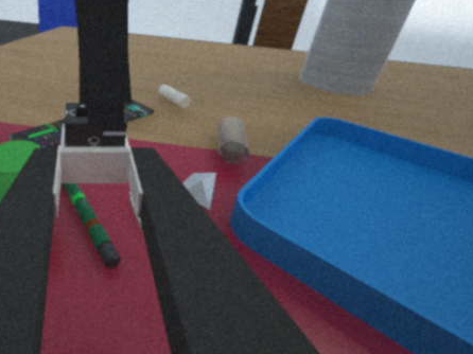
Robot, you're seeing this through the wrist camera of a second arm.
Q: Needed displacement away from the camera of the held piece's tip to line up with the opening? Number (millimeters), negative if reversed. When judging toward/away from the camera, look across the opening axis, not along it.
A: 6.3
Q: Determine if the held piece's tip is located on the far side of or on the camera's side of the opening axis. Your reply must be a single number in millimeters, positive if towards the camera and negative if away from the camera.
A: 6.3
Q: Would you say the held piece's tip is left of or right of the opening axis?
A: right
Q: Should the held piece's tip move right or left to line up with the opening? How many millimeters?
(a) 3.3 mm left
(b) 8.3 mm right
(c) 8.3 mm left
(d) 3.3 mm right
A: a
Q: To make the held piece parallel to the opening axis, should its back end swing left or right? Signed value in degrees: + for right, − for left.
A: 4
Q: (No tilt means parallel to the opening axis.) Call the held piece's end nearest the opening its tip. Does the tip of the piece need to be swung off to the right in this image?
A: No.
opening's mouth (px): (94, 111)
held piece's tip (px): (105, 122)
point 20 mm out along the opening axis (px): (96, 49)
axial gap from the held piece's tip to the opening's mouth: 0.5 mm
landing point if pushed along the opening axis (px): (105, 123)
